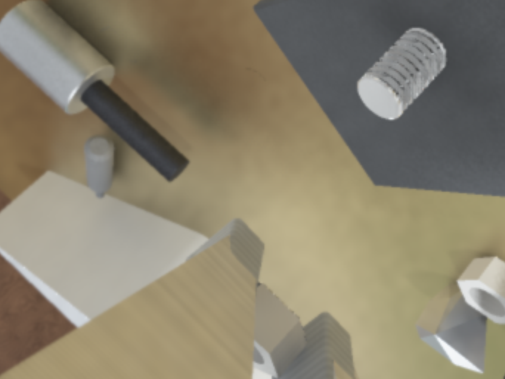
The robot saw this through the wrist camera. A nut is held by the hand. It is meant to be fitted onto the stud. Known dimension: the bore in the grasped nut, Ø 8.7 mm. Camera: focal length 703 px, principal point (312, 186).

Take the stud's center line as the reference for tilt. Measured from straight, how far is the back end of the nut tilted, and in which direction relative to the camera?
4°, toward the camera
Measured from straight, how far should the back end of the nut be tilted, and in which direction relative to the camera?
4°, away from the camera
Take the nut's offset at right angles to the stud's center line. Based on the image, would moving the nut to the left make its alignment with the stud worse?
No
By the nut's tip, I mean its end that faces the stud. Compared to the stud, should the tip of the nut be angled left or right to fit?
Left.
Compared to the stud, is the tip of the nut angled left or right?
Right.
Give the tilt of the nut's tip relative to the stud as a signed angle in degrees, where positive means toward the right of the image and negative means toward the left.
+2°
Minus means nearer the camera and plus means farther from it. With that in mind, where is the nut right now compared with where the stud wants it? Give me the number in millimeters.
+17 mm
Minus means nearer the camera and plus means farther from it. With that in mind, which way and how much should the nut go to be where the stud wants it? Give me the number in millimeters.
-17 mm
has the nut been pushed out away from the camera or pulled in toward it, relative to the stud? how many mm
pushed out away from the camera, 17 mm
